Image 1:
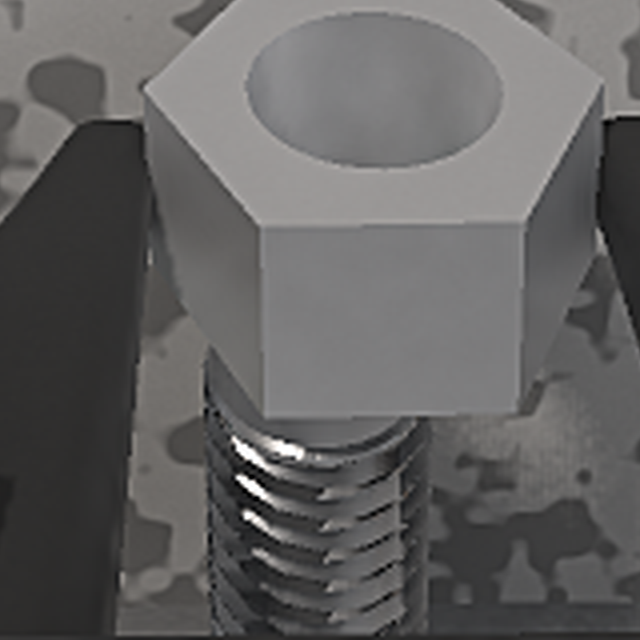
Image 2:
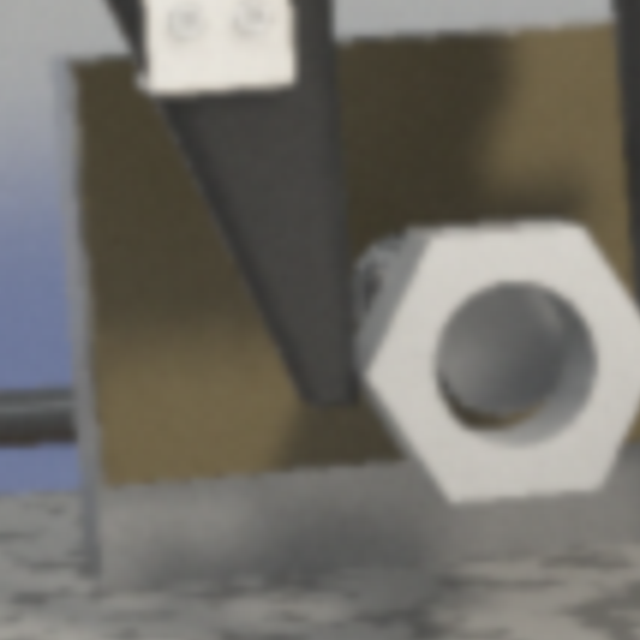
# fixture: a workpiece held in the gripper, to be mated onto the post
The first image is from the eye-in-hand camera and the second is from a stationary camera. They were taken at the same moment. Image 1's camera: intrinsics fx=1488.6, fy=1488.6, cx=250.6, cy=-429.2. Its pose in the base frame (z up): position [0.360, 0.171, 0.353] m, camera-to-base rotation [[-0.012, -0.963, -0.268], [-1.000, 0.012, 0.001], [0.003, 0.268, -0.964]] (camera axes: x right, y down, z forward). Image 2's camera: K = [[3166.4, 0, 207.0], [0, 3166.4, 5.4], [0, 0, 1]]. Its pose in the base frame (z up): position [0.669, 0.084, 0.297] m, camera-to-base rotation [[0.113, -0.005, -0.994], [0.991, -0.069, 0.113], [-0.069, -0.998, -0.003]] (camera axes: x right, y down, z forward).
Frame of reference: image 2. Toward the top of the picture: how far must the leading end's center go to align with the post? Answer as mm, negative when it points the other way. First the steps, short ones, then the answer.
Leading end at x=487, y=351, post at x=506, y=341
Gap along the axis ≈ 10.1 mm
Pushed straight on, it lands at x=471, y=343
Its miss has a component of 1.3 px toward the bottom of the picture
Scale that way ≈ 7.66 px/mm
Offset = 1.3 / 7.66 = 0.2 mm
Final answer: 0.2
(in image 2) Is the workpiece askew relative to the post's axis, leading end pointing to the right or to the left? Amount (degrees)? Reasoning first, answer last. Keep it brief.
Leading end at x=487, y=351
10 mm back along its center line: x=503, y=358
If it were straight, that would be at x=503, y=359
The difference has a component of 0.7 px to the right
At about 7.91 px/mm, that's 0.7 / 7.91 = 0.1 mm
Its rear end leans asin(0.1 / 10) = 1° that way, so its leading end points to the left
Final answer: 1° left
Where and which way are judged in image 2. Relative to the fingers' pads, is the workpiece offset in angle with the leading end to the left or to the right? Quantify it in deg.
1° left
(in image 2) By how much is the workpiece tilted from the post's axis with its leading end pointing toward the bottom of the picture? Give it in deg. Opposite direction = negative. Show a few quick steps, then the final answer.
Leading end at x=487, y=351
10 mm back along its center line: x=503, y=358
If it were straight, that would be at x=503, y=359
The difference has a component of 1.1 px toward the top of the picture
At about 8.05 px/mm, that's 1.1 / 8.05 = 0.1 mm
Its rear end leans asin(0.1 / 10) = 1° that way, so its leading end points toward the bottom of the picture
Final answer: 1
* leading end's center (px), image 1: x=373, y=260
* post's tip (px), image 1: x=317, y=359
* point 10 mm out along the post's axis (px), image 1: x=317, y=260
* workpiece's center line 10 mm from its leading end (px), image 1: x=373, y=158
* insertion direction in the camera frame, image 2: [-0.11, 0.00, 0.99]
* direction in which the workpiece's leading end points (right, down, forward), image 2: [-0.12, 0.02, 0.99]
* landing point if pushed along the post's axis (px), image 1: x=372, y=360
